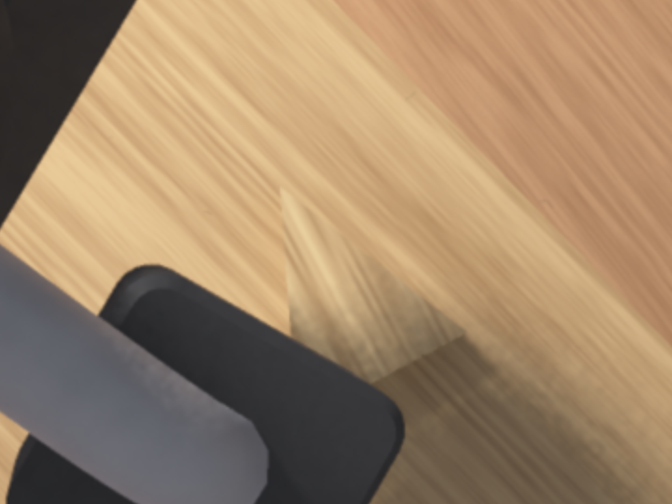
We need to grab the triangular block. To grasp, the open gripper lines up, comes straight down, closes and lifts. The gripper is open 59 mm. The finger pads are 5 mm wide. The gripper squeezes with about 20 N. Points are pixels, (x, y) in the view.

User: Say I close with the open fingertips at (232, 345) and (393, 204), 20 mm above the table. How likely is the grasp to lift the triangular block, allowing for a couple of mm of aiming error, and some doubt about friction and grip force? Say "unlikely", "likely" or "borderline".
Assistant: unlikely
